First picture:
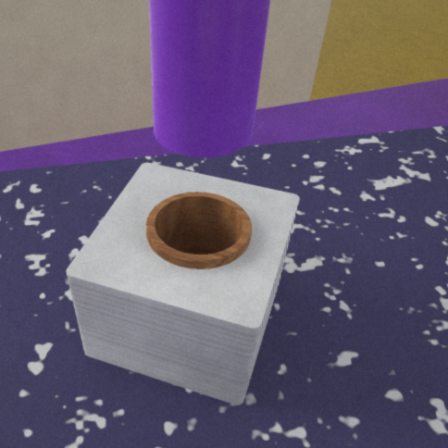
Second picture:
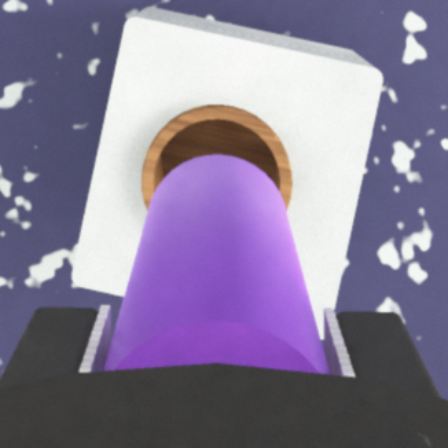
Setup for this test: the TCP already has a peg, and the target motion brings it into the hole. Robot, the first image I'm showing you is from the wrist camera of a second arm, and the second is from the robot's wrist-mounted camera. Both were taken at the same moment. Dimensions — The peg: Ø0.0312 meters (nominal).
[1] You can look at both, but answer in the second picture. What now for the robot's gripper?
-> It's lined up and straight, so push it straight in.
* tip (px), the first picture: (203, 129)
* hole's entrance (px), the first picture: (198, 223)
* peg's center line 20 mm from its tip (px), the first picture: (206, 66)
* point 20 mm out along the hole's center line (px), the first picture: (201, 179)
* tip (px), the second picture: (217, 225)
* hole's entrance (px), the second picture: (216, 182)
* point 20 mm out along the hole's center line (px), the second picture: (216, 202)
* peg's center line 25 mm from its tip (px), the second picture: (216, 261)
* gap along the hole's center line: 38.7 mm
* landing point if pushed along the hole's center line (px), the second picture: (218, 183)
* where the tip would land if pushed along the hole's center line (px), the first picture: (197, 223)
